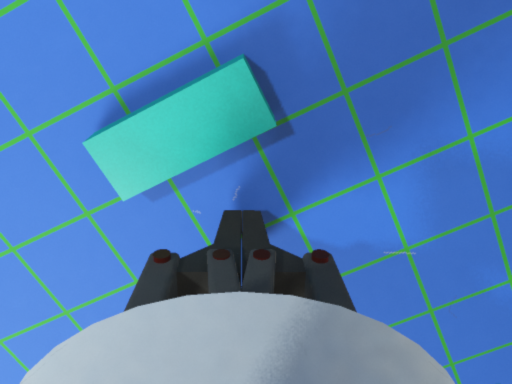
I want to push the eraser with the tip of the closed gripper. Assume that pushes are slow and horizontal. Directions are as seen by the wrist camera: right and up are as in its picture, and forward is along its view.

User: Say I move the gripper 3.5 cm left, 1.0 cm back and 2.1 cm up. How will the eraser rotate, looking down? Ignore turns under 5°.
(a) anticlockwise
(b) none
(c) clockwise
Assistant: c

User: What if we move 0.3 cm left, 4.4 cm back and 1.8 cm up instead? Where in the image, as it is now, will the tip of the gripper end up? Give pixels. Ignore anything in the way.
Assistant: [222, 172]
